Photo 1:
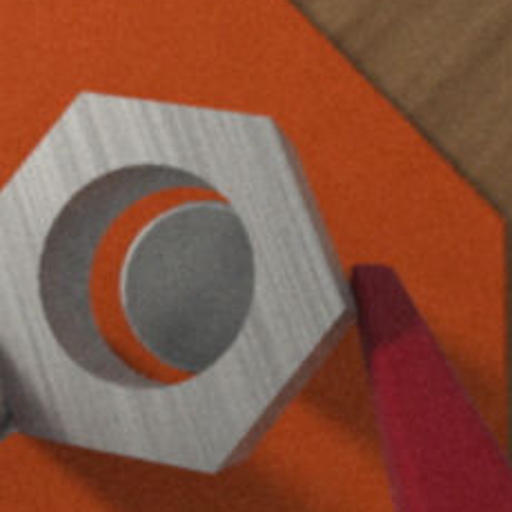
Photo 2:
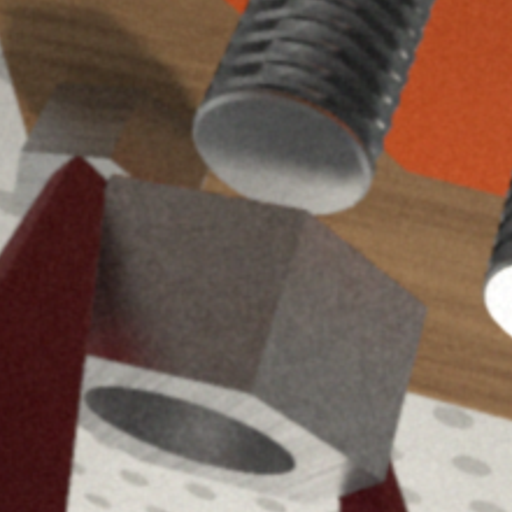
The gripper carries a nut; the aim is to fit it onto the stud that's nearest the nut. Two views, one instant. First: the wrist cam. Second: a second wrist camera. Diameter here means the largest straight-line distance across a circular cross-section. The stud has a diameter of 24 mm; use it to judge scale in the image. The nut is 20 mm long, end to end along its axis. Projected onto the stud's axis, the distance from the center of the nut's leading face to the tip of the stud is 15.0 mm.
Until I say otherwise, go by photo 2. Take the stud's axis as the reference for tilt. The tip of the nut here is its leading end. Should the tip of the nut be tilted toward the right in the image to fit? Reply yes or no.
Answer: yes

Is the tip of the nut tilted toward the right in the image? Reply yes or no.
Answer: no

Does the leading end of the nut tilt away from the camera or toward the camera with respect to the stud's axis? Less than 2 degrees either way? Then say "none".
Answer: Toward

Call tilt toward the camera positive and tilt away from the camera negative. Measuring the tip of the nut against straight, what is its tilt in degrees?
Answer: +9°

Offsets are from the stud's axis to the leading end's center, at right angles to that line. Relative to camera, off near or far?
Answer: Far

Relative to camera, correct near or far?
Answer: Near
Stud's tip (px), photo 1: (203, 287)
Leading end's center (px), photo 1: (183, 284)
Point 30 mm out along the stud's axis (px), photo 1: (187, 300)
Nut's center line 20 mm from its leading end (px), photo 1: (145, 274)
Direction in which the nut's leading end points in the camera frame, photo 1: [0.22, 0.21, 0.95]
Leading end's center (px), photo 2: (242, 267)
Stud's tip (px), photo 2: (278, 159)
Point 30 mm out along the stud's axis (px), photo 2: (194, 367)
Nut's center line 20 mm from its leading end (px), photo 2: (189, 428)
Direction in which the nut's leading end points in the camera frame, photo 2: [0.30, -0.84, 0.46]
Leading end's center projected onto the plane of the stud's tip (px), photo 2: (282, 169)
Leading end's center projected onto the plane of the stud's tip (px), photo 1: (192, 279)
